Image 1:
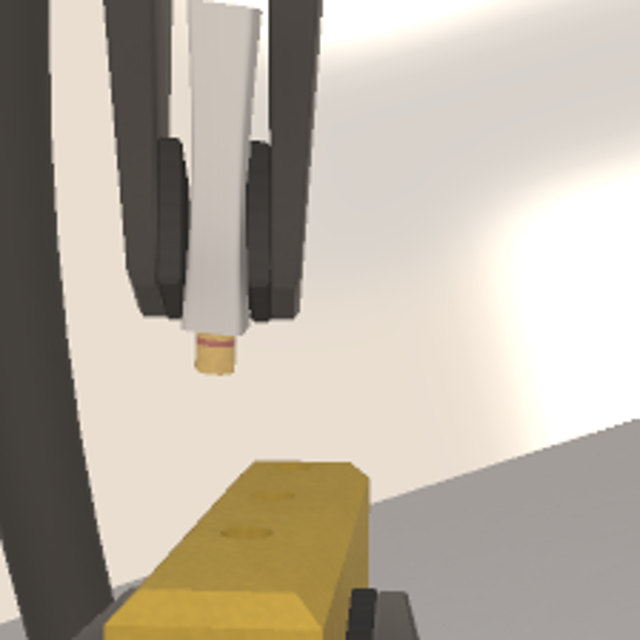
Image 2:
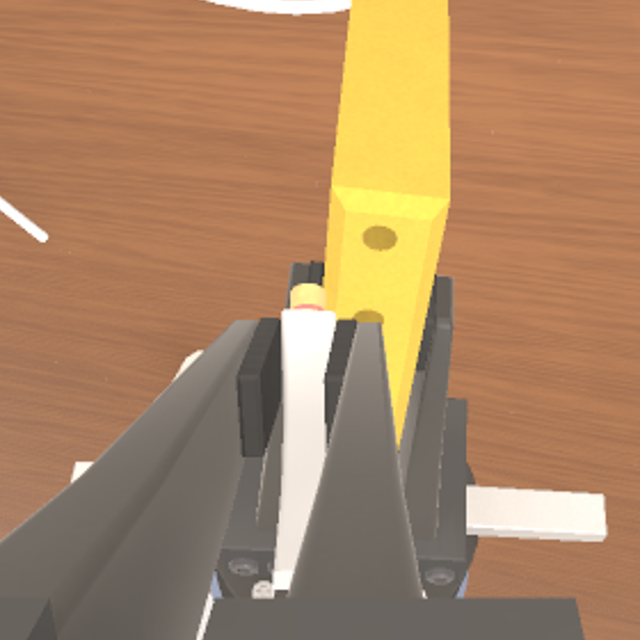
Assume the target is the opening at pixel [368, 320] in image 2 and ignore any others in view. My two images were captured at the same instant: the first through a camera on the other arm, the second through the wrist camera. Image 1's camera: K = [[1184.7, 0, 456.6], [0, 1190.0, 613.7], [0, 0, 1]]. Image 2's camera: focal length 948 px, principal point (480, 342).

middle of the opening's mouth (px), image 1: (272, 495)
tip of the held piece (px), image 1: (214, 370)
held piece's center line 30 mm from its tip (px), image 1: (223, 69)
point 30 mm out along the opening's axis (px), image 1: (267, 171)
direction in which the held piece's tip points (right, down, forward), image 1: [-0.11, 0.90, 0.41]
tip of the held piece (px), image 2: (308, 292)
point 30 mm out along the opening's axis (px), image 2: (356, 504)
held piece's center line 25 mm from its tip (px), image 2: (306, 483)
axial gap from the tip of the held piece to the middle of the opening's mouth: 10.5 mm
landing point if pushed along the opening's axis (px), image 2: (315, 232)
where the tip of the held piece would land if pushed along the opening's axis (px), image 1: (217, 465)
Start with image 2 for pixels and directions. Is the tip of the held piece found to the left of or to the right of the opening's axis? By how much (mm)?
left, 8.1 mm
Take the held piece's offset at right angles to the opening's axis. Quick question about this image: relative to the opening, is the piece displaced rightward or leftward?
It's displaced leftward.
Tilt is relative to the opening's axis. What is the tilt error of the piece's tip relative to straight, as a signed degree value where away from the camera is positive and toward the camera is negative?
-8°
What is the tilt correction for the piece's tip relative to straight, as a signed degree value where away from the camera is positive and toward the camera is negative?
+8°
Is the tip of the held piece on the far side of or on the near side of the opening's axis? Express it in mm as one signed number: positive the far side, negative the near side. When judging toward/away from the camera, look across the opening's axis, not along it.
-16.3
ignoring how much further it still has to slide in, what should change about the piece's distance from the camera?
make it farther
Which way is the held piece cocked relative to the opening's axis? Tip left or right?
left
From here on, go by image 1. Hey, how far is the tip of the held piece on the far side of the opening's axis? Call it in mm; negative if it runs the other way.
17.4
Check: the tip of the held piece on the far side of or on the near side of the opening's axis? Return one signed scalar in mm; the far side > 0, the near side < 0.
17.4
